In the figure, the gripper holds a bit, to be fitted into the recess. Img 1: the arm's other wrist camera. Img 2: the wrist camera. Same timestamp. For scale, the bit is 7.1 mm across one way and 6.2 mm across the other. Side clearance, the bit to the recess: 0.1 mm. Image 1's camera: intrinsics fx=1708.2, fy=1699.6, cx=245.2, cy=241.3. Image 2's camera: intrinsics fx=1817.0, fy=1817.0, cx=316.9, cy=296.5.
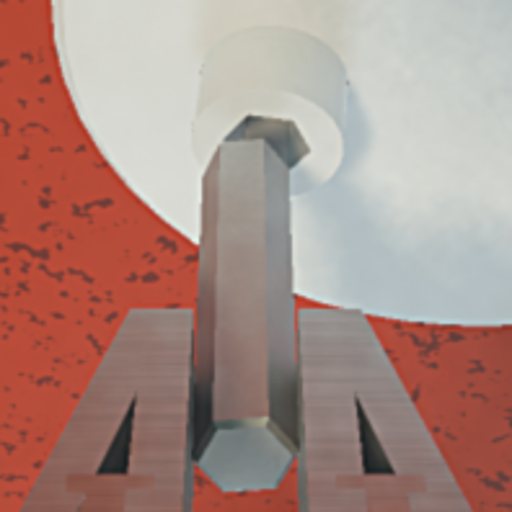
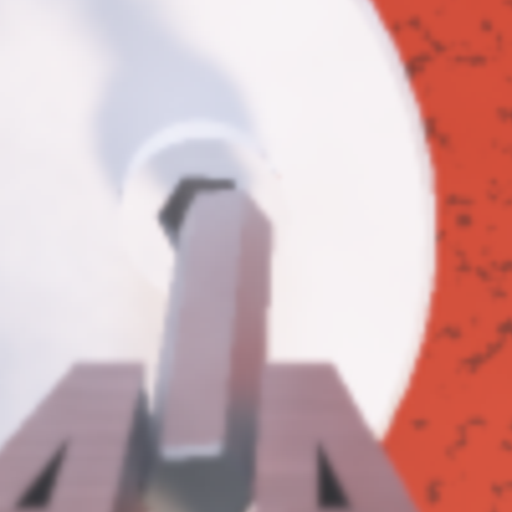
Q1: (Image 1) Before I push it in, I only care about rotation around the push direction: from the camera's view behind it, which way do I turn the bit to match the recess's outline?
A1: Clockwise
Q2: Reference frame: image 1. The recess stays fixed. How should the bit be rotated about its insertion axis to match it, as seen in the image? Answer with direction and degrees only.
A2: clockwise 12 degrees
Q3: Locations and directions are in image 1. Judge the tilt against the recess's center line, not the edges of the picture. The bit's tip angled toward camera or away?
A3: away
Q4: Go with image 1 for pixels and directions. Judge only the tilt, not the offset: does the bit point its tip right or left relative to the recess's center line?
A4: Left
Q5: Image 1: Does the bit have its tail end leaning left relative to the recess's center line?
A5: No
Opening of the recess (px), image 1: (266, 145)
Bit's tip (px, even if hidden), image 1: (245, 170)
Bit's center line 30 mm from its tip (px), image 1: (245, 404)
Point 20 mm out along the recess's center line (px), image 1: (245, 330)
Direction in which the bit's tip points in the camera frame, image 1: [0.00, -0.56, 0.83]
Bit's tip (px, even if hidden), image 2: (226, 226)
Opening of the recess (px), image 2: (204, 220)
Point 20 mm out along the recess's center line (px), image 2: (214, 282)
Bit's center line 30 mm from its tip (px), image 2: (203, 442)
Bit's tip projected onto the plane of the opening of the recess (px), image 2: (224, 218)
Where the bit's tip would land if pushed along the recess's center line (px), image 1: (248, 145)
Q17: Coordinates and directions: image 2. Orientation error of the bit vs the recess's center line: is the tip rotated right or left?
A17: Right
